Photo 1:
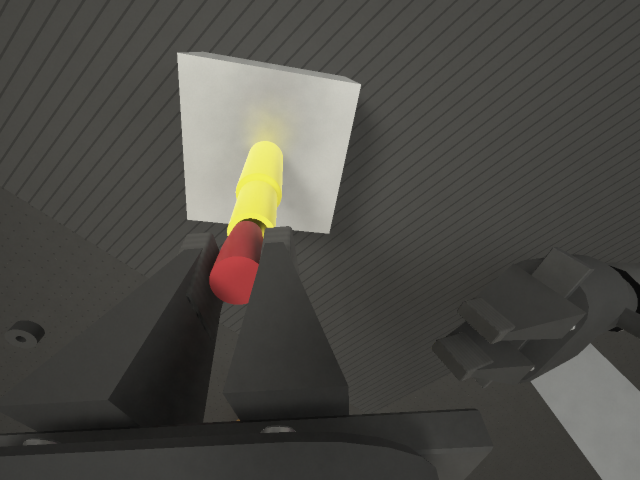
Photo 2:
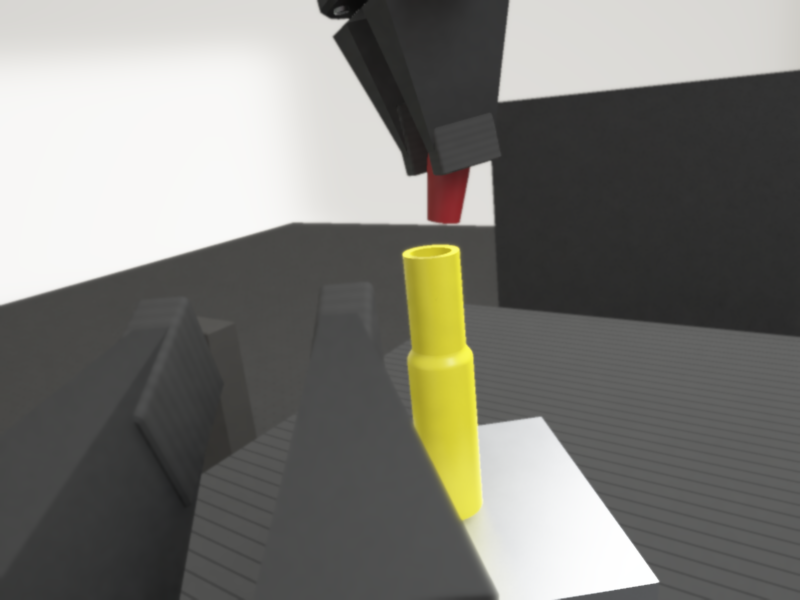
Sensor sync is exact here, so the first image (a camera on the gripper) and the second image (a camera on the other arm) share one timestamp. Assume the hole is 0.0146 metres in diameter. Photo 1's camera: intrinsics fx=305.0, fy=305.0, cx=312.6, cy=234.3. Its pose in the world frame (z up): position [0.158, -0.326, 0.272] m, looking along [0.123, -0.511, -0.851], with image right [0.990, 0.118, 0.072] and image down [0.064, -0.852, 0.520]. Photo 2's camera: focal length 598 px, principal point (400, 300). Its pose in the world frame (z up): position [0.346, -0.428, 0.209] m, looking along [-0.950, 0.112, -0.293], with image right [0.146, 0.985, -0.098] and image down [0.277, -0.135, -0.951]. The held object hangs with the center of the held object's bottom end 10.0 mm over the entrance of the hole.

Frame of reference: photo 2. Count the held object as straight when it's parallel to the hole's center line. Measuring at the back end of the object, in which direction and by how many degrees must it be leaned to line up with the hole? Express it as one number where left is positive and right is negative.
+10°
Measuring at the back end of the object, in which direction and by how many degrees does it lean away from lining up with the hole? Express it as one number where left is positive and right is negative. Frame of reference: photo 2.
-10°
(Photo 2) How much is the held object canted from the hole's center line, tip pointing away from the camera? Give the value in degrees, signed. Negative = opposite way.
0
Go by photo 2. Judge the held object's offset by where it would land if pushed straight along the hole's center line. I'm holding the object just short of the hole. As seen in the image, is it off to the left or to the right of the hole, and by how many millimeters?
To the right, 5.1 mm
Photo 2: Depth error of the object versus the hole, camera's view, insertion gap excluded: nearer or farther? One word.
farther
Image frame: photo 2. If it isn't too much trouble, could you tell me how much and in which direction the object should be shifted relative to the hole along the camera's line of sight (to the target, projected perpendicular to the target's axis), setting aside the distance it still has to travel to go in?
1.7 mm toward the camera
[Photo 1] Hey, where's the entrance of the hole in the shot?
(251, 233)
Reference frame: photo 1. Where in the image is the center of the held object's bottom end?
(246, 235)
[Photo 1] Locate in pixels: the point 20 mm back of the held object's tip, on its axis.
(242, 259)
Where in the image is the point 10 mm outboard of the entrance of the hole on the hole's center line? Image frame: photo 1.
(248, 247)
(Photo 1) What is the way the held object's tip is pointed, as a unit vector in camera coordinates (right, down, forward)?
[-0.13, -0.37, 0.92]
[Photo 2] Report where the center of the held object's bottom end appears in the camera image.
(443, 220)
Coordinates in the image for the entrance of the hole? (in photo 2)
(430, 251)
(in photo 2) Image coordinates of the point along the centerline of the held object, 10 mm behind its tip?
(446, 191)
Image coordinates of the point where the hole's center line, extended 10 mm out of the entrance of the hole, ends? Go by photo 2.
(428, 222)
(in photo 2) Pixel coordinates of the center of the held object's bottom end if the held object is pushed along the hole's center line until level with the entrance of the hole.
(445, 249)
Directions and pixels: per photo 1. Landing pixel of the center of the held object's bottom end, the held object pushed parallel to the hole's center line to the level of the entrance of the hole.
(249, 222)
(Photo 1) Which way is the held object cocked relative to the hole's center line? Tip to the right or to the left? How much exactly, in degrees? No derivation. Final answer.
1° left
